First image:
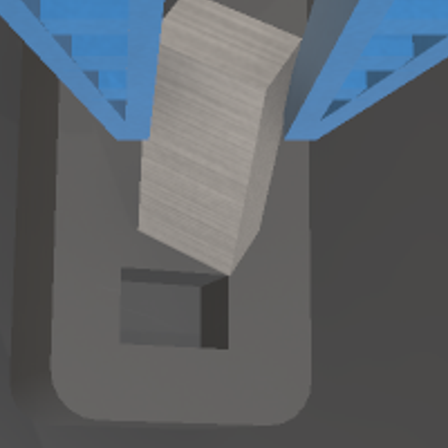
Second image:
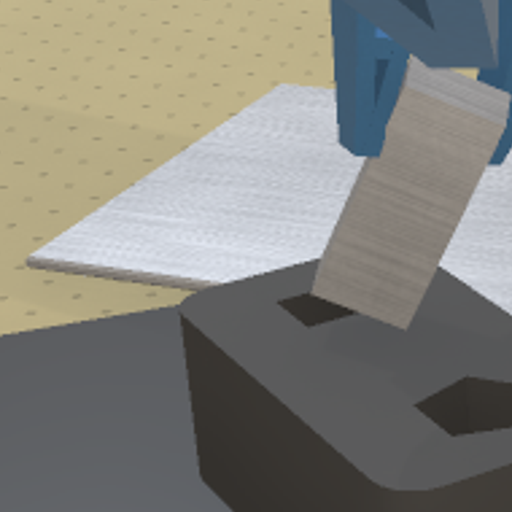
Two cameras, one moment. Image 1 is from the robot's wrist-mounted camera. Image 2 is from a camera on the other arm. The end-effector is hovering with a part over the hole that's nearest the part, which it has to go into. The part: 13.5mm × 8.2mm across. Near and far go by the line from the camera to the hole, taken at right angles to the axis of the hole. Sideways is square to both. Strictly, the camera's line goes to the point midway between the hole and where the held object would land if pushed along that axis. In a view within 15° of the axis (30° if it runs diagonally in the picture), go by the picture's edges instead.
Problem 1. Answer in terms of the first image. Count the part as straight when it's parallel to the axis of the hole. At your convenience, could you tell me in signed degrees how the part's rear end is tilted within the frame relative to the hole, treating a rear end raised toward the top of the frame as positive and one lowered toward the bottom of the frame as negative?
+27°
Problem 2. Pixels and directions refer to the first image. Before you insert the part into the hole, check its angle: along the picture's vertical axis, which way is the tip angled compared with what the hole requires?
Down
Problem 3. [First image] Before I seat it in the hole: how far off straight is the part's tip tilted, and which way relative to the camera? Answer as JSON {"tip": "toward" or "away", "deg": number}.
{"tip": "away", "deg": 4}
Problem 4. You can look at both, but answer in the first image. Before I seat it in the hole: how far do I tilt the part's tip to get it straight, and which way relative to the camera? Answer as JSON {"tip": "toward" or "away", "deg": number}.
{"tip": "toward", "deg": 4}
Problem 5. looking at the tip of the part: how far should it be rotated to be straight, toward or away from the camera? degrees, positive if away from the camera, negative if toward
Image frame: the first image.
-4°
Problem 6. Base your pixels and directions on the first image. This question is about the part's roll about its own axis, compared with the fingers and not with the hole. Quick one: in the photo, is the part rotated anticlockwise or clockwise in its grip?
It's rotated clockwise in its grip.
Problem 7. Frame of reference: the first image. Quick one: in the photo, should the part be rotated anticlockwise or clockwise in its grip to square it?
It should be rotated anticlockwise in its grip.
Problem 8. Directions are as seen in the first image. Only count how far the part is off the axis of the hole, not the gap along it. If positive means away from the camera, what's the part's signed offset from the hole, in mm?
+5.6 mm
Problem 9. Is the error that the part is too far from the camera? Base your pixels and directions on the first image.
Yes
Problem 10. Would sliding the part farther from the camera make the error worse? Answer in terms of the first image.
Yes
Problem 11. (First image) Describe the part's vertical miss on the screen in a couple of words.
Too far up
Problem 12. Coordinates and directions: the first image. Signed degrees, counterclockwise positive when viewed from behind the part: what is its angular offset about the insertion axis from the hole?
-33
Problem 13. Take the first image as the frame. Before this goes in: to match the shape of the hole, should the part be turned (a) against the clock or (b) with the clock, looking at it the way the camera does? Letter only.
a
